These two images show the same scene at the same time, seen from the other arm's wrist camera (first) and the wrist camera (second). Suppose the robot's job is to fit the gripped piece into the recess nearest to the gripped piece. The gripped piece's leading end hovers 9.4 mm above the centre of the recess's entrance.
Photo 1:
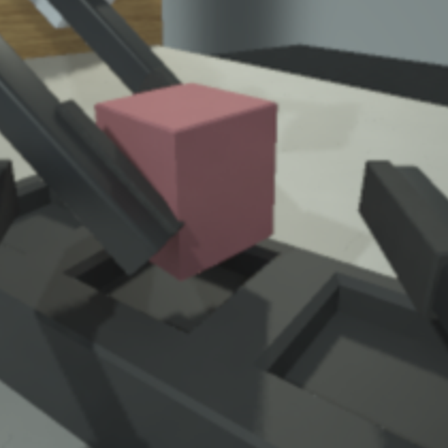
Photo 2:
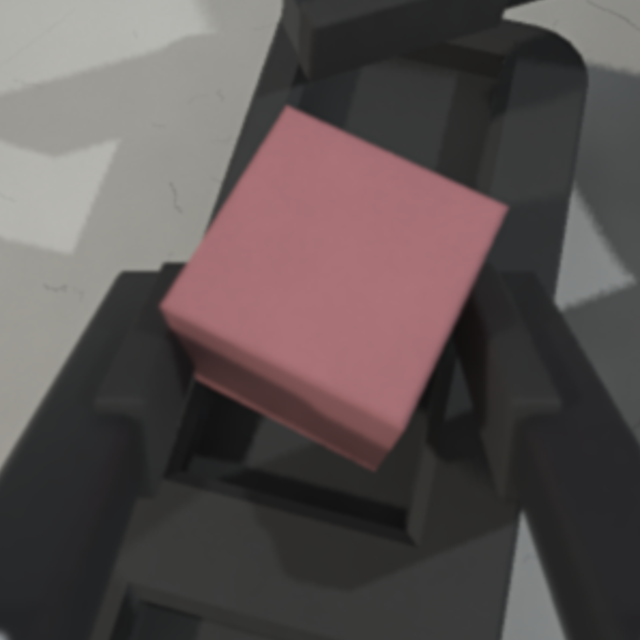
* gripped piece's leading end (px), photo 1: (189, 235)
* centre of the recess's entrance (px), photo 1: (174, 262)
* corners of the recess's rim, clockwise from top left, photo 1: (72, 271), (165, 218), (271, 254), (187, 325)
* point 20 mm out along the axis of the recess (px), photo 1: (171, 191)
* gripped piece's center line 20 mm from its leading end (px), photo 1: (186, 159)
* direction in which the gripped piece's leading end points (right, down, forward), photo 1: [0.03, 0.93, 0.38]
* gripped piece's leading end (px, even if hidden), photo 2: (329, 340)
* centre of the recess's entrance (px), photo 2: (322, 386)
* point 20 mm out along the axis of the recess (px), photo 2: (323, 351)
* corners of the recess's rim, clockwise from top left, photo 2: (246, 259), (454, 310), (408, 530), (178, 469)
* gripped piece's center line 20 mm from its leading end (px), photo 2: (335, 294)
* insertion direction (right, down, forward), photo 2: [-0.02, 0.37, 0.93]
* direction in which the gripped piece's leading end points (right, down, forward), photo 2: [-0.04, 0.36, 0.93]
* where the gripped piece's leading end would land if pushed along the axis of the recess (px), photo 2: (328, 357)
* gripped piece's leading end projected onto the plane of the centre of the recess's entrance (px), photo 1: (190, 268)

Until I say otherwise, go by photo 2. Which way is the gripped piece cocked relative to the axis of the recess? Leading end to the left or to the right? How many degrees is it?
1.2° left

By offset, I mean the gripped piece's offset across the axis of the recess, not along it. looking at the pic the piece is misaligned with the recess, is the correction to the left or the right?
to the left

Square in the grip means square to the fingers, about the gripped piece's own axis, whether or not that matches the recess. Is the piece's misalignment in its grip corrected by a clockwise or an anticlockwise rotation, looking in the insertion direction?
Anticlockwise

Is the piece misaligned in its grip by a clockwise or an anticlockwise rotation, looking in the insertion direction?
Clockwise

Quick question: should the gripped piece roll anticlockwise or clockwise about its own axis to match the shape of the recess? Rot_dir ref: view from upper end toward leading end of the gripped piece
anticlockwise

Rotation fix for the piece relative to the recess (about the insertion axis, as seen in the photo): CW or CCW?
CCW

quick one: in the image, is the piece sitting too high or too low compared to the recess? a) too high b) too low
a

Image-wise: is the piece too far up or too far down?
Too far up

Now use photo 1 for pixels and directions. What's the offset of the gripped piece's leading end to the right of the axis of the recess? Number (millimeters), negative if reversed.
4.0
